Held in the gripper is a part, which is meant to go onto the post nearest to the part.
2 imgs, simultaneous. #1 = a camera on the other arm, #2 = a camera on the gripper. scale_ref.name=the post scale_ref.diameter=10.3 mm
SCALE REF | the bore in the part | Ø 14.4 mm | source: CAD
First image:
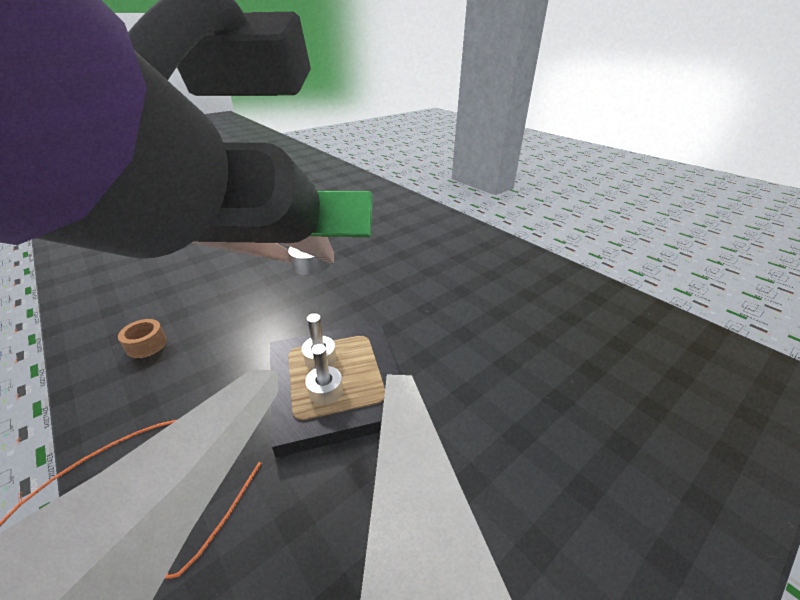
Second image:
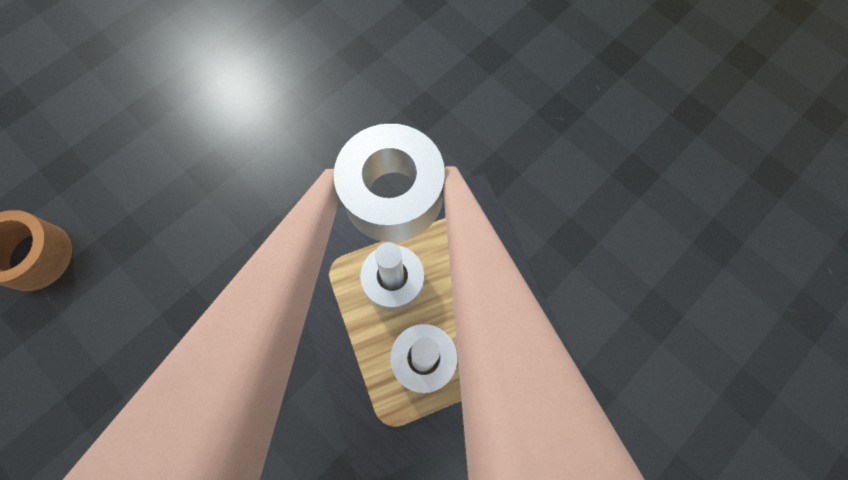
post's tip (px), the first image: (313, 317)
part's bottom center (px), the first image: (311, 265)
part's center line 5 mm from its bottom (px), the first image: (310, 259)
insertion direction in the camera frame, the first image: [0.00, 0.80, 0.60]
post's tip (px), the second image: (388, 255)
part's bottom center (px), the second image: (393, 195)
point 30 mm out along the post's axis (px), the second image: (383, 230)
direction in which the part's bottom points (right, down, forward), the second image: [0.01, 0.30, 0.95]
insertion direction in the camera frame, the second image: [-0.02, 0.30, 0.95]
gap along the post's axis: 0.049 m
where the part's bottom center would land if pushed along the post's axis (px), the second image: (398, 244)
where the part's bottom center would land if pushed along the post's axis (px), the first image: (319, 314)
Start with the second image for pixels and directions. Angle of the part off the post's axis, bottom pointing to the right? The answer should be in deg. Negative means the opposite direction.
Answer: 2
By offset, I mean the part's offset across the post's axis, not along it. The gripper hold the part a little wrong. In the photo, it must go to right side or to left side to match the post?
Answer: Left side
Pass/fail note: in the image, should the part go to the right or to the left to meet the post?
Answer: To the left
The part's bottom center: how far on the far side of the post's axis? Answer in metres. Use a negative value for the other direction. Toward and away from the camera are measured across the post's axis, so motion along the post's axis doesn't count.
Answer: 0.004
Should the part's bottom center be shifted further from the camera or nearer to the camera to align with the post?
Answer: nearer
